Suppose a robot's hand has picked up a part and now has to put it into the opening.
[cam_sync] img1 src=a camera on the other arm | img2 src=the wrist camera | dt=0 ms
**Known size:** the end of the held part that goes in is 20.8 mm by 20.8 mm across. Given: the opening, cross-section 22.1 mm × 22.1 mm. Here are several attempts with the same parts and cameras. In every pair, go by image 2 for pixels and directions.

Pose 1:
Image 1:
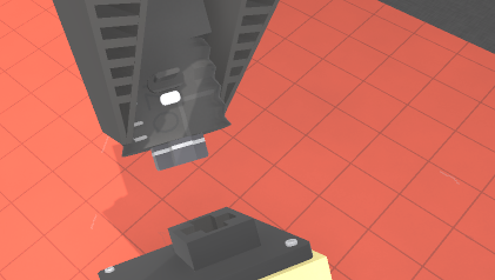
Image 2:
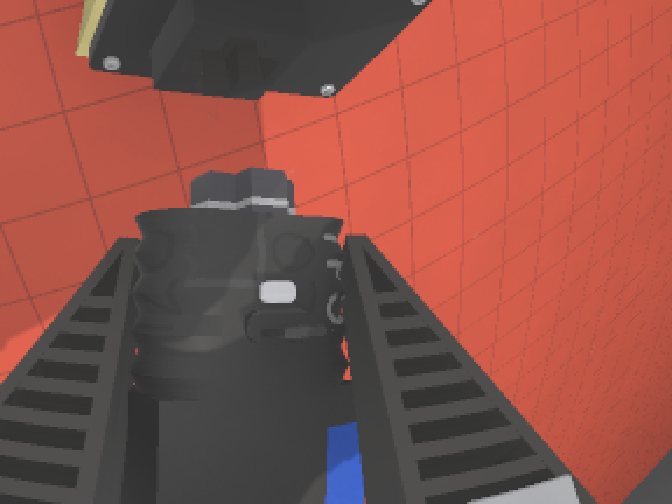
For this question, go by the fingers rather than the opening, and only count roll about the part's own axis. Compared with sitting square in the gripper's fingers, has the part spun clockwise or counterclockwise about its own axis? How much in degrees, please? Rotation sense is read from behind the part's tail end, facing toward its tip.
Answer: clockwise, 28 degrees
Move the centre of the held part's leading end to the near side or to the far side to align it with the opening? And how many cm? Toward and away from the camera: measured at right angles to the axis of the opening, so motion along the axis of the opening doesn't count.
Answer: near side, 0.52 cm
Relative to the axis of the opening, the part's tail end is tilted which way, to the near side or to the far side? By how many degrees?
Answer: far side, 6 degrees
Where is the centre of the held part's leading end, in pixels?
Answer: (242, 179)
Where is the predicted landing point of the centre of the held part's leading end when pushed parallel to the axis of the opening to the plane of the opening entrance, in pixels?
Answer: (229, 77)
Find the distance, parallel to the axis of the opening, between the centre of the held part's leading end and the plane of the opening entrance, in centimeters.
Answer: 2.58 cm

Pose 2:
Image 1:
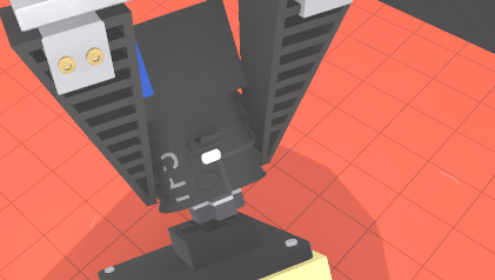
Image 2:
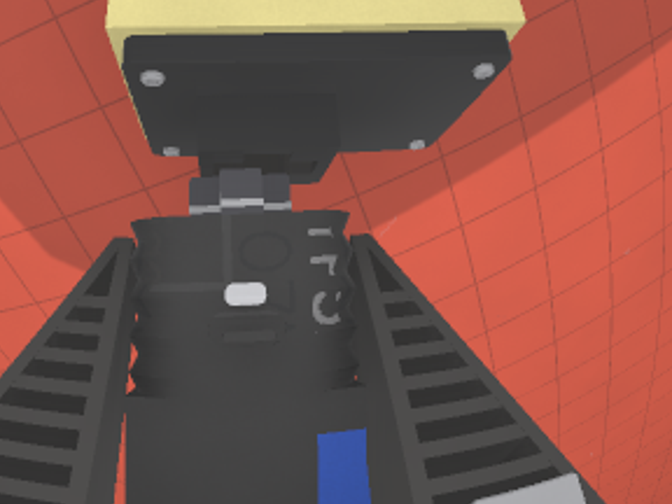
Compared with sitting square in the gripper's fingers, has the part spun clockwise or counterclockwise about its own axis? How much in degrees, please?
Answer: 0 degrees
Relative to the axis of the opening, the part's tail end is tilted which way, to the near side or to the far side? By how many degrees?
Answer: far side, 2 degrees
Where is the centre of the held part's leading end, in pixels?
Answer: (238, 180)
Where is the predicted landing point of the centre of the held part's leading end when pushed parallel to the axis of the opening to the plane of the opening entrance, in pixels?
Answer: (238, 169)
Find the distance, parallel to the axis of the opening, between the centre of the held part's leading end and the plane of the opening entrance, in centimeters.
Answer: 0.24 cm

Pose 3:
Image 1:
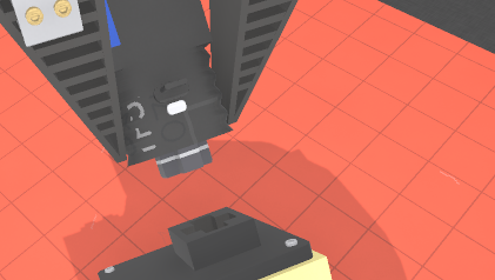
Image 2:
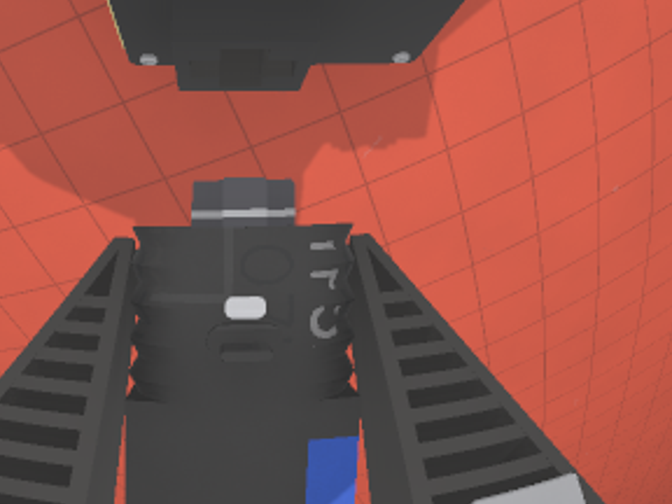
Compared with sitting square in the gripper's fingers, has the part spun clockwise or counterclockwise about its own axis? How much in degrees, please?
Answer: 0 degrees
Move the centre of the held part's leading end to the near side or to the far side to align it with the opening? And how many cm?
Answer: near side, 0.78 cm
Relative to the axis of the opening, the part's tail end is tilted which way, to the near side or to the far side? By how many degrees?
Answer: far side, 5 degrees
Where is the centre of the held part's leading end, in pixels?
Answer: (242, 181)
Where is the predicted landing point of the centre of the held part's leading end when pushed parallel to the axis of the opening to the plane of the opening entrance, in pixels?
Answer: (241, 82)
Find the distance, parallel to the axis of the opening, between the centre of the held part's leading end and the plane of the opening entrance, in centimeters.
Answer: 2.22 cm

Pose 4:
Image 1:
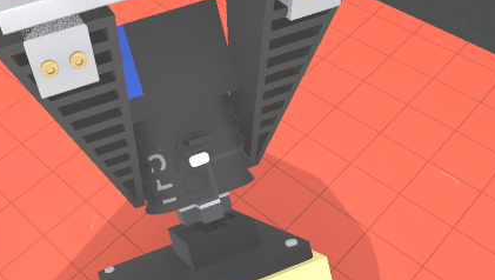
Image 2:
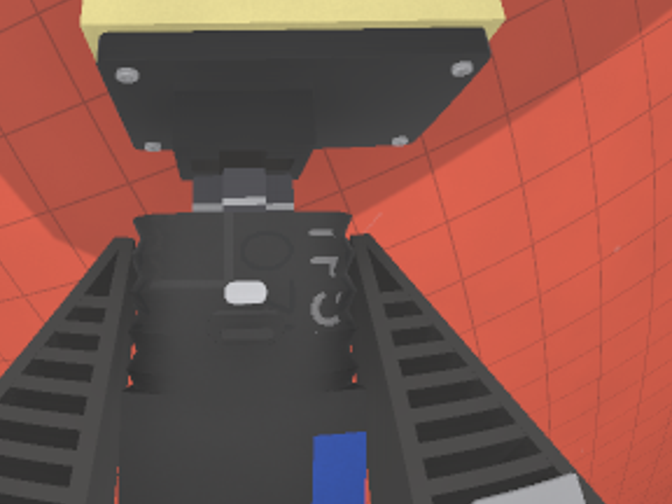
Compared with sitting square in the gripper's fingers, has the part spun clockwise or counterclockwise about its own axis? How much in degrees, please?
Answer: 0 degrees
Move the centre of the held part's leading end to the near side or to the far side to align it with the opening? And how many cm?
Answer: 0.00 cm
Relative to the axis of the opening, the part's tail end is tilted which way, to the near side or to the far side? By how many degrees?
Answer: 0 degrees
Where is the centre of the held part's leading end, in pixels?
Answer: (242, 179)
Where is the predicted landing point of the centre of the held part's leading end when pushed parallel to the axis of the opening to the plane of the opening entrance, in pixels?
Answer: (242, 165)
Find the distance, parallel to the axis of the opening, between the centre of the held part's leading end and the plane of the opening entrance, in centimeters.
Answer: 0.33 cm
